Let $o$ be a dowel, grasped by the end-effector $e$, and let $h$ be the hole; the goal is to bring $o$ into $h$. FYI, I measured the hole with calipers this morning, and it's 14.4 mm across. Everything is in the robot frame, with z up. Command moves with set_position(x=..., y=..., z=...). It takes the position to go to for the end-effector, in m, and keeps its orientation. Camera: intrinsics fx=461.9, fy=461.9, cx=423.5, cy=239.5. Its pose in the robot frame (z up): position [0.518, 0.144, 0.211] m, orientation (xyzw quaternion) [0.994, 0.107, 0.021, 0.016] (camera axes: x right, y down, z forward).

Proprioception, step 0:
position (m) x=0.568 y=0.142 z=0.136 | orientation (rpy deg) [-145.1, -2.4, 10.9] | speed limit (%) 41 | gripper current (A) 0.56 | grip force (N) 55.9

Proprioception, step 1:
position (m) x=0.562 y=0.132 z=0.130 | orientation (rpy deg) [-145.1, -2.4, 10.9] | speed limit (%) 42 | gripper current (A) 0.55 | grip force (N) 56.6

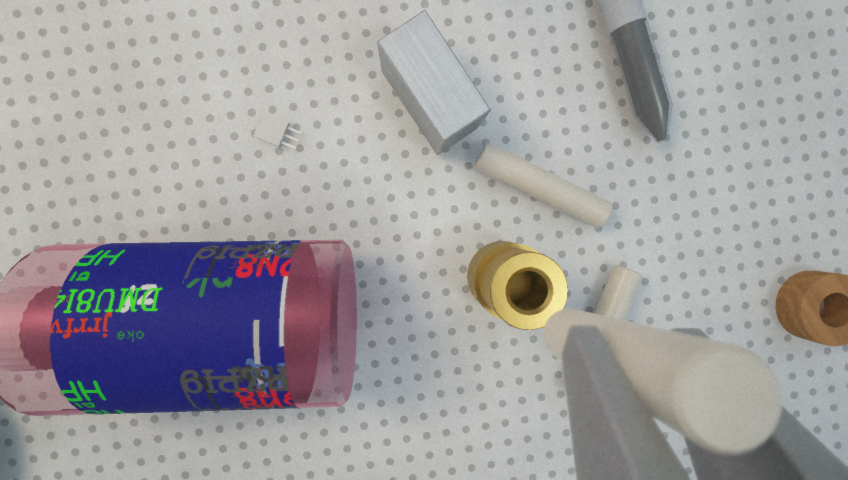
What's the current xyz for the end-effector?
x=0.562 y=0.132 z=0.130

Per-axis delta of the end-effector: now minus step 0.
x=-0.006 y=-0.010 z=-0.006

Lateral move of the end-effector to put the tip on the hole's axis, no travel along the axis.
set_position(x=0.564, y=0.136, z=0.130)
